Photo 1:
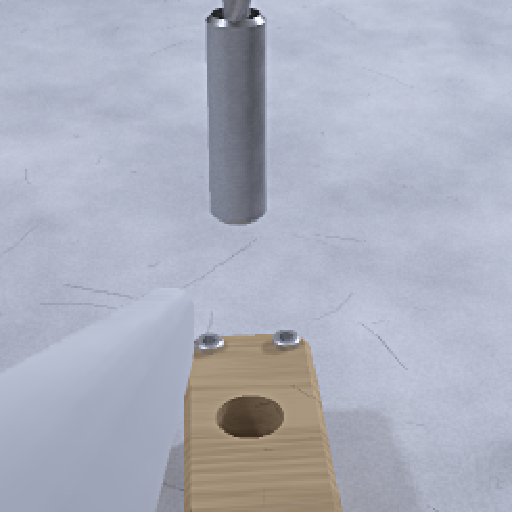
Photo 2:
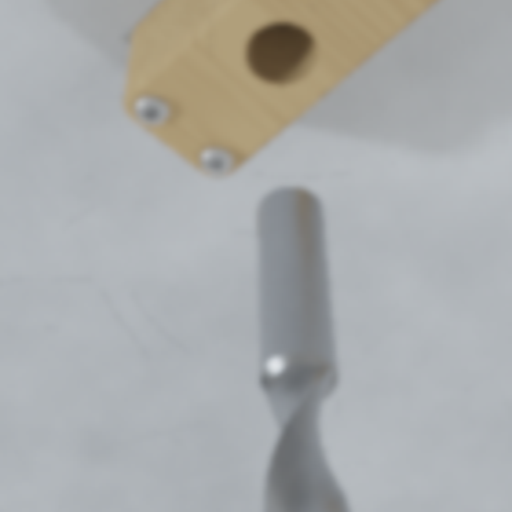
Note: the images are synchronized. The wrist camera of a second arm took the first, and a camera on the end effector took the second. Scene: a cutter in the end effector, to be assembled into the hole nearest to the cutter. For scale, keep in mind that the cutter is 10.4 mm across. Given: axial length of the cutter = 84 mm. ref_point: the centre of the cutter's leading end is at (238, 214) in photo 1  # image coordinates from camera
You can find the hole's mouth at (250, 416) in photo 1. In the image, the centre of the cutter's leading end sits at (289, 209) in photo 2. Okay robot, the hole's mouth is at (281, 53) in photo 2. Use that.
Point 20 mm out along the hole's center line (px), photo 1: (249, 328)
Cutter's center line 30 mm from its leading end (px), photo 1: (236, 57)
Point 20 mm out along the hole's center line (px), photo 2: (284, 114)
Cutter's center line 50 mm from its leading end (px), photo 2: (303, 456)
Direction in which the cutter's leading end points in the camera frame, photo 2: [-0.04, -0.59, 0.80]
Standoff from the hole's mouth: 43.2 mm
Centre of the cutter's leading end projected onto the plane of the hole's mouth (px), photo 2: (281, 64)
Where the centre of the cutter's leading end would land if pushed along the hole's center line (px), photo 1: (241, 412)
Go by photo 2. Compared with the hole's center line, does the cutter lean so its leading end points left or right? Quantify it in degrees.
0 degrees
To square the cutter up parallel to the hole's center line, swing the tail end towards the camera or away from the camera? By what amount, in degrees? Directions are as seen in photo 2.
0 degrees
